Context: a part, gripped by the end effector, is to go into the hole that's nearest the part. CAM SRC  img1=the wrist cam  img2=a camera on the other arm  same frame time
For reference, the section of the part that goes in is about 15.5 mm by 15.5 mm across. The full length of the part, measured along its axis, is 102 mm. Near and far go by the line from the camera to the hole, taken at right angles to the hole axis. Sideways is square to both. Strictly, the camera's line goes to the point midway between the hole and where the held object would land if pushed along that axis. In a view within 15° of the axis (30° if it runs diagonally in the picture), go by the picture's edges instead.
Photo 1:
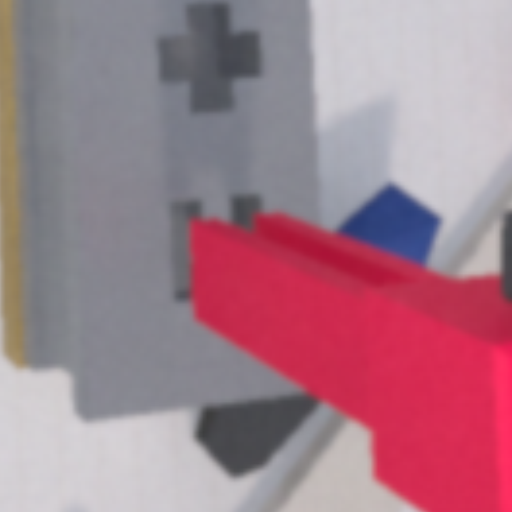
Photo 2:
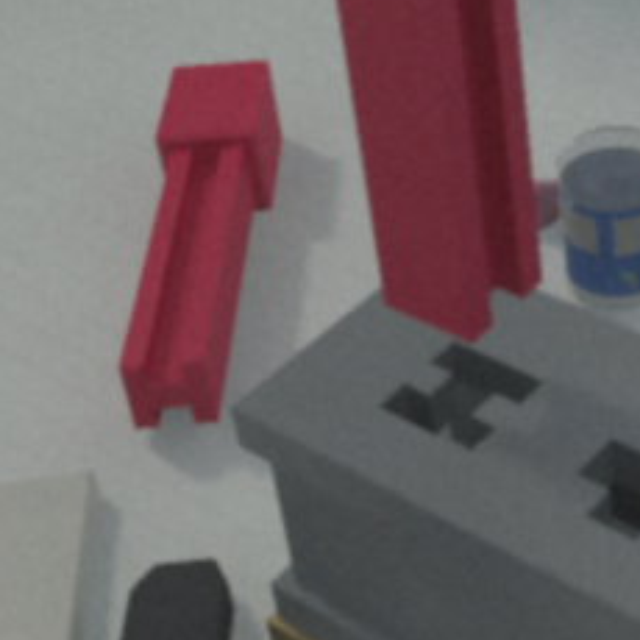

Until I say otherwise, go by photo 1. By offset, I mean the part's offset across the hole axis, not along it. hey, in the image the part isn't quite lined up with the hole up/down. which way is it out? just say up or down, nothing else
down
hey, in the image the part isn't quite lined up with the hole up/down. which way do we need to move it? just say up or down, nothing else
up
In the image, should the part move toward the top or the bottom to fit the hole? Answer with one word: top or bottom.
top
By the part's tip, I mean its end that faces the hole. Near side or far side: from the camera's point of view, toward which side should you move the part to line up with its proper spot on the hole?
Far side
